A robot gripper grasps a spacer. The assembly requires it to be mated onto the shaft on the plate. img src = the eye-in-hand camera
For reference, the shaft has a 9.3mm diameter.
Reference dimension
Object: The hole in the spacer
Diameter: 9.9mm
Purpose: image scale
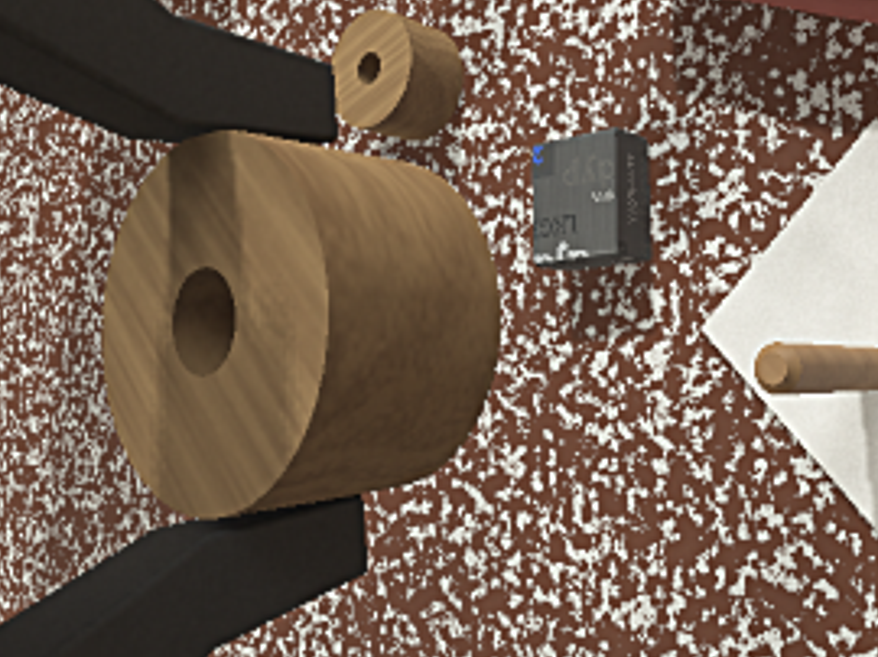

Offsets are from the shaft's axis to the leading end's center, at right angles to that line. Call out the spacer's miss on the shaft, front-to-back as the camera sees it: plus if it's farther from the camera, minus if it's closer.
+5.1 mm

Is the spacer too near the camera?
No

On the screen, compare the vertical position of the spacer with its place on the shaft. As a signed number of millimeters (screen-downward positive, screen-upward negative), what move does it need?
+4.6 mm

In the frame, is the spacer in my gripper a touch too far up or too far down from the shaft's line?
up
